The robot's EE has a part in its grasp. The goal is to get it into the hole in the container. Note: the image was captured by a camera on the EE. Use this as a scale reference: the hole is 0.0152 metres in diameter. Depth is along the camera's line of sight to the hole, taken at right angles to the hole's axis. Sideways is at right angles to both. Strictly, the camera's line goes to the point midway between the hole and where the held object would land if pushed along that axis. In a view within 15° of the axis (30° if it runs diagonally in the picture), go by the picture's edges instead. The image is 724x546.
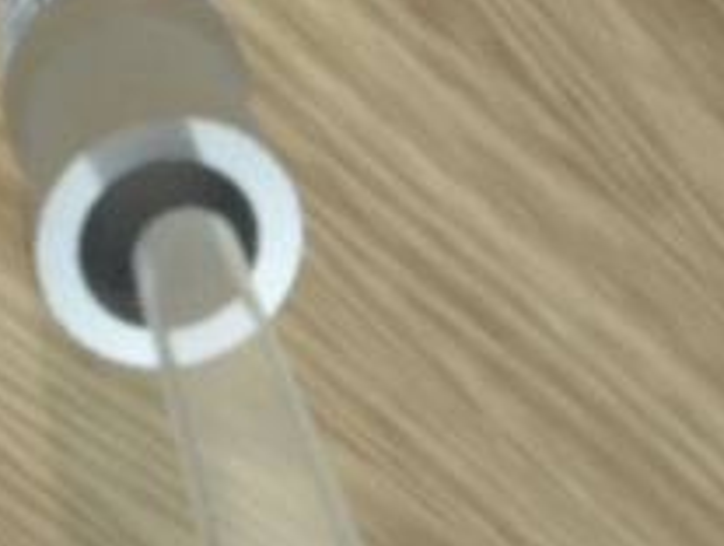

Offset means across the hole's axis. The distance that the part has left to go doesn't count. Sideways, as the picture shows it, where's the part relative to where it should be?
Too far right
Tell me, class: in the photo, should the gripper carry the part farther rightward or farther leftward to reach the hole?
It should carry it farther leftward.
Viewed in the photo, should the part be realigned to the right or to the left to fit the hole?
Left
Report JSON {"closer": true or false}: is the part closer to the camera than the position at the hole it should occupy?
{"closer": true}
